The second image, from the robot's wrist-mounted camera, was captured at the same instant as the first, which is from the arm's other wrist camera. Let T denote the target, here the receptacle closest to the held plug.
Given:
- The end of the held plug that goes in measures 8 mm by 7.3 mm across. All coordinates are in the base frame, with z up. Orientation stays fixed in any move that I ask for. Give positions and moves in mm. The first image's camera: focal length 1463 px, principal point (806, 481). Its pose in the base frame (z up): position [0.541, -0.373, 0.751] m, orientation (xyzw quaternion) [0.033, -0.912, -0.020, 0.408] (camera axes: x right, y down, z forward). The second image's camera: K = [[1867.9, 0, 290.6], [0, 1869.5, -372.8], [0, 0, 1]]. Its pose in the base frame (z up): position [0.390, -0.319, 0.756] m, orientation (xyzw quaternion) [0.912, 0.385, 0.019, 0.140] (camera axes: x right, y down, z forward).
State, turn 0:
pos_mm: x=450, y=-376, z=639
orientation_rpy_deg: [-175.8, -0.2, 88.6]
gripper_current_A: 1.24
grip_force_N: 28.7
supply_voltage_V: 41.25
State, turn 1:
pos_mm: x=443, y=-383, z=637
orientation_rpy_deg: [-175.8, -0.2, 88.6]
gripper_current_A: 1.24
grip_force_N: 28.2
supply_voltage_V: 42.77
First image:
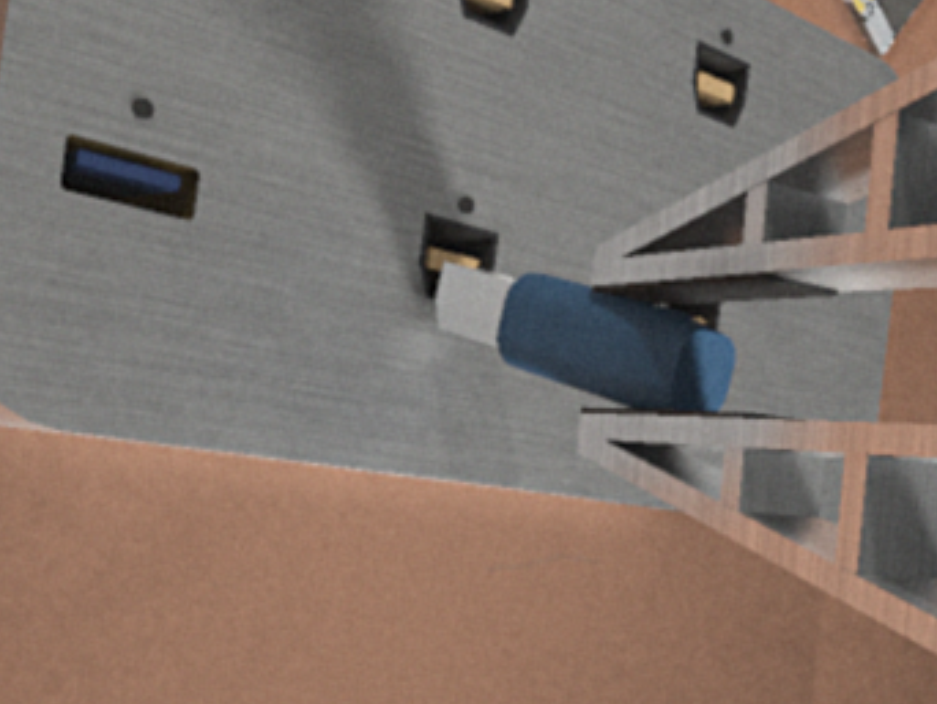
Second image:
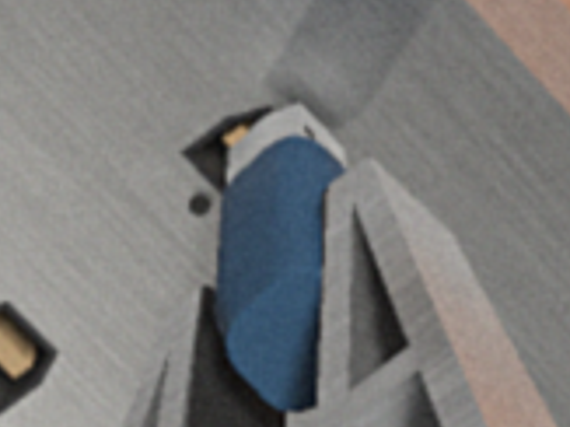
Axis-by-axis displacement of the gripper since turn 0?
x=-7, y=-7, z=-2
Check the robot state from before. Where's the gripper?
x=443, y=-383, z=637
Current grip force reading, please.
28.2 N
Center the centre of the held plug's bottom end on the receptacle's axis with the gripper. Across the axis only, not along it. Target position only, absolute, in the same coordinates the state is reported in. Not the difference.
x=442, y=-387, z=637
